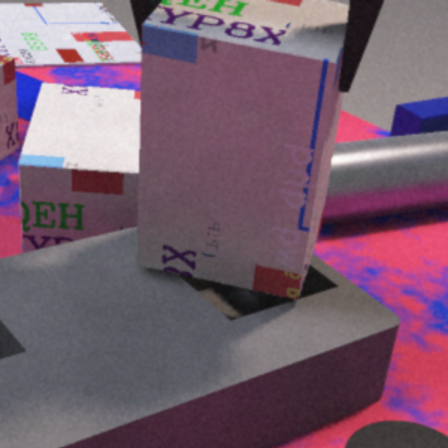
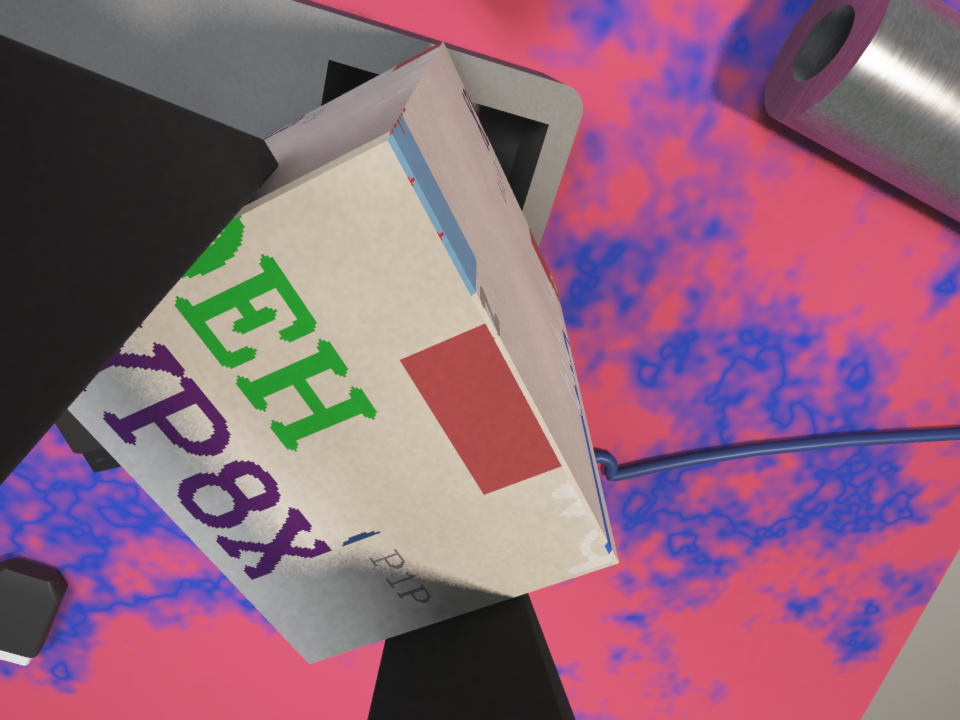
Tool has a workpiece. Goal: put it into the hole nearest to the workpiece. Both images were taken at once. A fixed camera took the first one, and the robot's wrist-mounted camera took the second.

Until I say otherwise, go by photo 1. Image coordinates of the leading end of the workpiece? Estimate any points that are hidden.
(232, 247)

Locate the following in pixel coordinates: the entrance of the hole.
(237, 262)

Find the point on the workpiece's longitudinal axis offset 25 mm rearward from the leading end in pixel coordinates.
(238, 189)

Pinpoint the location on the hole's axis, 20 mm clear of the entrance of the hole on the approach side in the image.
(242, 215)

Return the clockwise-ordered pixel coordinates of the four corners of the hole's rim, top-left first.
(138, 239), (242, 214), (339, 286), (230, 320)

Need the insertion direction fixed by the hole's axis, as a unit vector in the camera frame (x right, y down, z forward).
[-0.12, 0.80, 0.59]

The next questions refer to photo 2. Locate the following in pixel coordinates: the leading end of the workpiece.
(411, 218)

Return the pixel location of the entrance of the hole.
(410, 227)

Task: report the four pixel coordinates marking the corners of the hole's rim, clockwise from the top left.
(328, 59), (549, 124), (475, 361), (285, 319)

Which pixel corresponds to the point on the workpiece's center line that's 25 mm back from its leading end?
(399, 259)

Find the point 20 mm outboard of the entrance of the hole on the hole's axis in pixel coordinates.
(407, 254)

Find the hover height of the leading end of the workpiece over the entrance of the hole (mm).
4.9 mm

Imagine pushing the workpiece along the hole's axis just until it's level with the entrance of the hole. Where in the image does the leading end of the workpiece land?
(411, 213)

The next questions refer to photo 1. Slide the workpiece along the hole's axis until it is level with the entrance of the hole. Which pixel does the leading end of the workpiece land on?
(231, 258)

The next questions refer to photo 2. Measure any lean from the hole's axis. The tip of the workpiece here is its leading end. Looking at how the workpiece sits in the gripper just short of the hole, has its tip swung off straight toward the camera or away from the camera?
Its tip has swung 3° toward the camera.

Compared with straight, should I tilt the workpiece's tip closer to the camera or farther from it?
Farther from the camera.

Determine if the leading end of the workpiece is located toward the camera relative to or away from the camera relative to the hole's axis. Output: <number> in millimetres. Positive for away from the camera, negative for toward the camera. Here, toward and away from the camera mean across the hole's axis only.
-3.4

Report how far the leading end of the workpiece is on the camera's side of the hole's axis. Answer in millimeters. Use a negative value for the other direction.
+3.4

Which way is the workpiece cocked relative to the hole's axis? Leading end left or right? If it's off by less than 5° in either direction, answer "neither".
neither

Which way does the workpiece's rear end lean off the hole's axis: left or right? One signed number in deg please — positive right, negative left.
-4

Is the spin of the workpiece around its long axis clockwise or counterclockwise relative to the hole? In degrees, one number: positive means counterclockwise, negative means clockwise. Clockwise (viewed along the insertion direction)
+42

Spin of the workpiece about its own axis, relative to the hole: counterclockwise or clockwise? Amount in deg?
counterclockwise, 42°

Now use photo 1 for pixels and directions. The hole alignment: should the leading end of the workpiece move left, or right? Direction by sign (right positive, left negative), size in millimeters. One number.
+2.4

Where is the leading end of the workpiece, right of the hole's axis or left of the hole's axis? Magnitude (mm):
left, 2.4 mm
